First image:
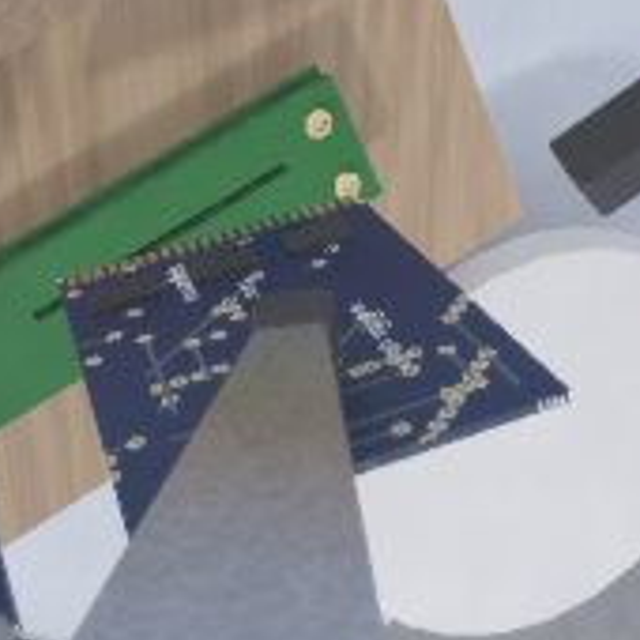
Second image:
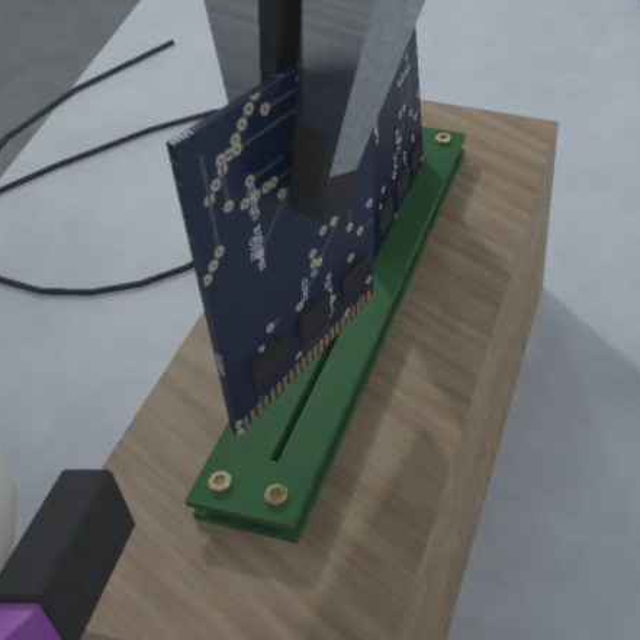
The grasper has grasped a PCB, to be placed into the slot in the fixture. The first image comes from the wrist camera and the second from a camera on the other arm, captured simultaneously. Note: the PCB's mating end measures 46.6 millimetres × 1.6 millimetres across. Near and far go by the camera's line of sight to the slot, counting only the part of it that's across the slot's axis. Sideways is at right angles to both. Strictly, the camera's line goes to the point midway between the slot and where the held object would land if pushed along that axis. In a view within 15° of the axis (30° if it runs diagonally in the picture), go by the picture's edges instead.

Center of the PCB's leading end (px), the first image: (211, 239)
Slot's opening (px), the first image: (163, 240)
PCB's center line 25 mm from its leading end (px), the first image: (252, 302)
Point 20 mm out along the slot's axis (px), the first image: (201, 290)
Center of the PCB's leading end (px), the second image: (309, 359)
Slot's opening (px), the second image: (315, 375)
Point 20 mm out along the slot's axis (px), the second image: (300, 320)
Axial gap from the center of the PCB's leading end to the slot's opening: 14 mm
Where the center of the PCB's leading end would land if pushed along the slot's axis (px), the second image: (319, 397)
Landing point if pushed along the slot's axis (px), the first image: (184, 207)

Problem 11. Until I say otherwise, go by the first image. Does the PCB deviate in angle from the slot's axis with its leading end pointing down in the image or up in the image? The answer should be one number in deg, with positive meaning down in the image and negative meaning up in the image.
3

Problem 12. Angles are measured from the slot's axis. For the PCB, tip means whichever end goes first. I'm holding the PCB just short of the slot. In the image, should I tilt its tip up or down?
Up

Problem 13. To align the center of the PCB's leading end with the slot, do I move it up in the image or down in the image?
Down

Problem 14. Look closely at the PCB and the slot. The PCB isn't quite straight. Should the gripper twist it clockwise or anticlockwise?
anticlockwise

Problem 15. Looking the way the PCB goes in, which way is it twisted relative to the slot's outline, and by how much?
Clockwise, 15°

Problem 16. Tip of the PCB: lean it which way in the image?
Left

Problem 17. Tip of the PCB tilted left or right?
Right

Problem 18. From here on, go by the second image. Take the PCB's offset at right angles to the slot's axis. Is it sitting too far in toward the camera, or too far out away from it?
Too far in toward the camera

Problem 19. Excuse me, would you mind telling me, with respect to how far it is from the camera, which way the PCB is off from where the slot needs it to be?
Too near the camera
